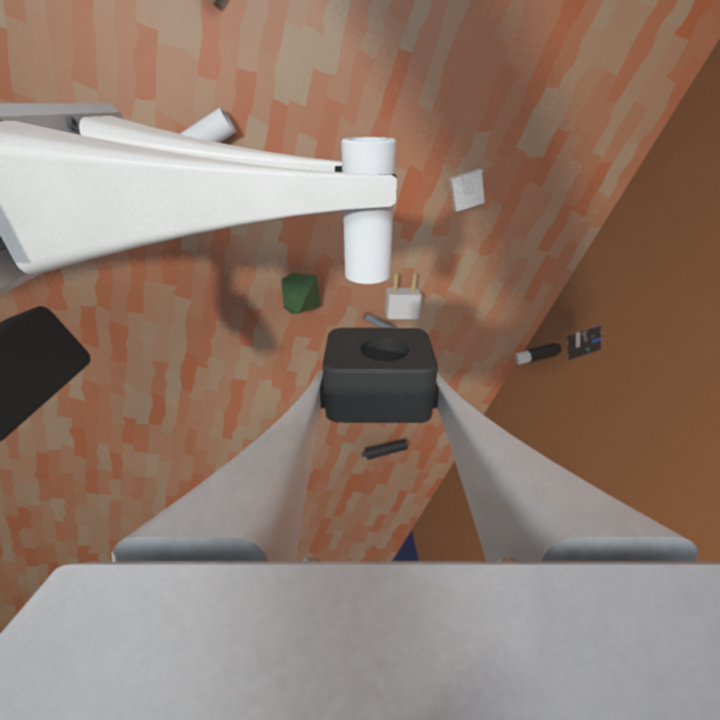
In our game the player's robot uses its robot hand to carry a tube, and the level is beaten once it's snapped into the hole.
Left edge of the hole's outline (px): (360, 348)
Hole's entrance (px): (384, 348)
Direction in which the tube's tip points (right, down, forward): [0.00, 0.82, 0.57]

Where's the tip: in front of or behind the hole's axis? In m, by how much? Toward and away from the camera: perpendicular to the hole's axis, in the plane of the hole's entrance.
0.0094 m behind

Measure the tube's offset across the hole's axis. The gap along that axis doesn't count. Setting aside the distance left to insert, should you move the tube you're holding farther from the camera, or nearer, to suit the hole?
Nearer
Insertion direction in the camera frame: [0.00, 0.86, 0.51]
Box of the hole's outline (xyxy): [360, 337, 409, 361]
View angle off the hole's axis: 61°

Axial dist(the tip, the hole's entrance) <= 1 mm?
No
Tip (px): (367, 274)
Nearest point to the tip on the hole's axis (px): (387, 282)
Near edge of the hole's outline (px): (385, 361)
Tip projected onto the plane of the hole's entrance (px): (367, 338)
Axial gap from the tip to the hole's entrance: 0.0303 m

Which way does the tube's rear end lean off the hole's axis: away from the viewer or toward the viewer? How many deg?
4° toward

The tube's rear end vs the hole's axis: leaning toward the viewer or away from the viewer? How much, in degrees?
4° toward
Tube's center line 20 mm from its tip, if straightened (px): (368, 224)
